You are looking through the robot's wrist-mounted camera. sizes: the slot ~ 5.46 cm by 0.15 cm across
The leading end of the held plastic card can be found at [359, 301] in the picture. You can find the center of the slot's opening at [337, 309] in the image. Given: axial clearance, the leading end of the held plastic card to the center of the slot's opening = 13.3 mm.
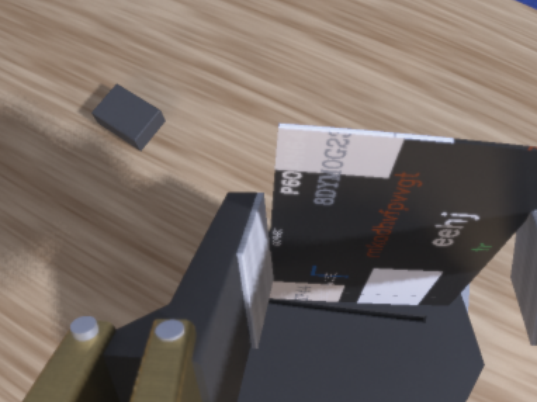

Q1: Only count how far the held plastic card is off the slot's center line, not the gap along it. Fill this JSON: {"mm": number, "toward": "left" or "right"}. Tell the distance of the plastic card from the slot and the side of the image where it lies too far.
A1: {"mm": 6, "toward": "right"}
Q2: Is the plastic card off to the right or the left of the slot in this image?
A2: The right
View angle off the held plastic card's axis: 21°
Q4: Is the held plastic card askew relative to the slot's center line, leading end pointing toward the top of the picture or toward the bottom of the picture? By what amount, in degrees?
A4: Down, 6°
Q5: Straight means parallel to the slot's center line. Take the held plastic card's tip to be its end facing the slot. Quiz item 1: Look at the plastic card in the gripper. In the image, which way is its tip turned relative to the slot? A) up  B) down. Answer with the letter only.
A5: B
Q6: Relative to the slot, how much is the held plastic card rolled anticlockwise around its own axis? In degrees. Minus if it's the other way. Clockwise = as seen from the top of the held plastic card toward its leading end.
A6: 6
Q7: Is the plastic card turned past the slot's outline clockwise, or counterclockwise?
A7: counterclockwise
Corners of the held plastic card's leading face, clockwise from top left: [270, 295], [444, 303], [444, 305], [270, 298]
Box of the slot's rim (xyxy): [253, 295, 421, 321]
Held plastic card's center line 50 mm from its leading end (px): [395, 228]
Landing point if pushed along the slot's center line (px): [357, 311]
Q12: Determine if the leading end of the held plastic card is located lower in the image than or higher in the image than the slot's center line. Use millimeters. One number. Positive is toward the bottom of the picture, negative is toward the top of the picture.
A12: 1
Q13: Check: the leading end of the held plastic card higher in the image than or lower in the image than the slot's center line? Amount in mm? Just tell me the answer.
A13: Lower, 1 mm
